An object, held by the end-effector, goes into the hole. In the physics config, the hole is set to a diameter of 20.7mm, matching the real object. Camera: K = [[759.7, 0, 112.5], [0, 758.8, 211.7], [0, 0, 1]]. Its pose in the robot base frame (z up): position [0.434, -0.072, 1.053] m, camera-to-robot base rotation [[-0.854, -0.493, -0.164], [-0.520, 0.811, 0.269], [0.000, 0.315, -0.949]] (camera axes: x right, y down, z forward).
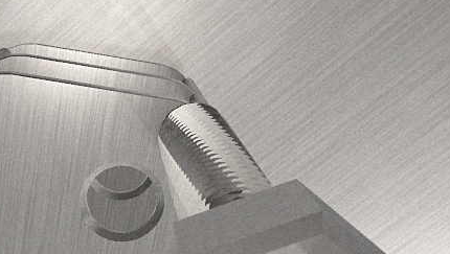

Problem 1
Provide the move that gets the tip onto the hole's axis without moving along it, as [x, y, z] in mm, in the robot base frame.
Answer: [6.3, 27.5, 0.0]
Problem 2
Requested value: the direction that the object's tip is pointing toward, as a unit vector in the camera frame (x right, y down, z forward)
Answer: [0.00, -0.32, 0.95]
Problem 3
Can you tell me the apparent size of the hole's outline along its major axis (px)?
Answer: 71 px
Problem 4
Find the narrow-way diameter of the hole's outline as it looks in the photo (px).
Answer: 67 px
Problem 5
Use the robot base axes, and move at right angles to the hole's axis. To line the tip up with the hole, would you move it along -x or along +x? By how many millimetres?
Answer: +x, 6.3 mm
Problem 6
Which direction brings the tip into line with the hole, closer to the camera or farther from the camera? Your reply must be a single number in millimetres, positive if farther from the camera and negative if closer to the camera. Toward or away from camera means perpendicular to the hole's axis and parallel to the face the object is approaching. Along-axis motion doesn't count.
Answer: 15.5
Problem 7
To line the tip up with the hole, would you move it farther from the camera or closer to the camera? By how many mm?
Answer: Farther, 15.5 mm
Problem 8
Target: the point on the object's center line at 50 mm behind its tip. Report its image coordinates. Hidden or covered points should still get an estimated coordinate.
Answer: (217, 187)
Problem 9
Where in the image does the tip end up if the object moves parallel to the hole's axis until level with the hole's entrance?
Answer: (192, 133)
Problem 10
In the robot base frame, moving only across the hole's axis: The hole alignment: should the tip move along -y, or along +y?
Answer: +y
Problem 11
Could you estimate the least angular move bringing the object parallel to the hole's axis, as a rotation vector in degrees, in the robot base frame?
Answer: [0, 0, 0]
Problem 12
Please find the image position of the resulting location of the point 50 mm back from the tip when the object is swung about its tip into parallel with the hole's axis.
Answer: (217, 187)
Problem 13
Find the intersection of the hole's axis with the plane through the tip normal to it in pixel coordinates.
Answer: (122, 205)
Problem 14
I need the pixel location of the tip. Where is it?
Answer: (193, 136)
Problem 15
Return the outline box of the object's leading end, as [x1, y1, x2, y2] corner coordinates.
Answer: [161, 103, 225, 167]
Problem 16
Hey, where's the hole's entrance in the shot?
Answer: (121, 201)
